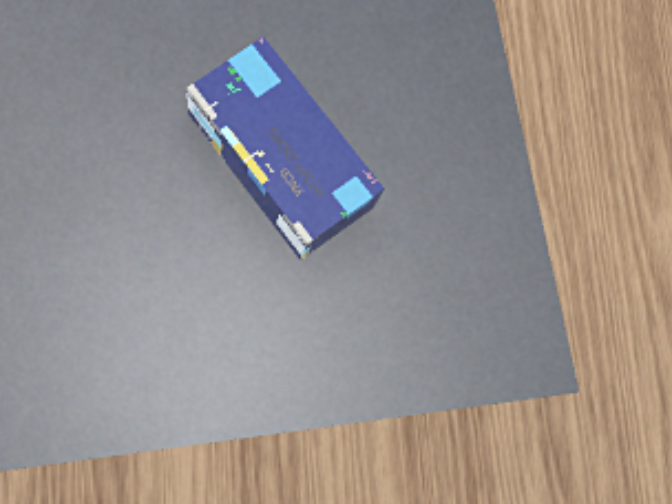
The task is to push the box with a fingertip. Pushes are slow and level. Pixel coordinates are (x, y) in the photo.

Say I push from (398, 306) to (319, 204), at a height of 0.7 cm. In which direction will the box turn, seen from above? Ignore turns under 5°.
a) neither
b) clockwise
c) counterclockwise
a
